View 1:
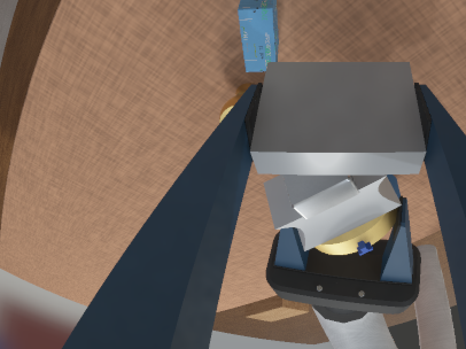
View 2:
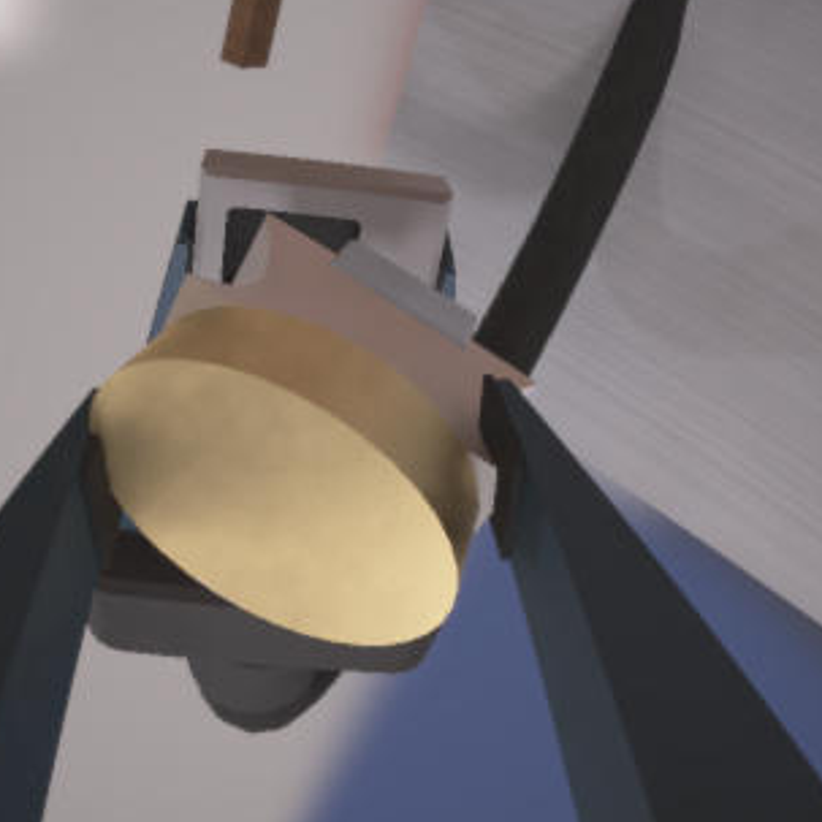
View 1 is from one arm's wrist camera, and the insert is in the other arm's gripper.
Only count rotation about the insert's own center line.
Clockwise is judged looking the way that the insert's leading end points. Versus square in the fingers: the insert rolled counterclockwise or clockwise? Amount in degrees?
clockwise, 28°

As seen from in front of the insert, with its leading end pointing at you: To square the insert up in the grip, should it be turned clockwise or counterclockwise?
clockwise

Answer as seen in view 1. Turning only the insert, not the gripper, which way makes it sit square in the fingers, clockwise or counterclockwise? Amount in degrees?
clockwise, 28°

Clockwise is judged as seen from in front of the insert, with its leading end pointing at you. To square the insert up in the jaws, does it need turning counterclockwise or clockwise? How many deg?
clockwise, 28°
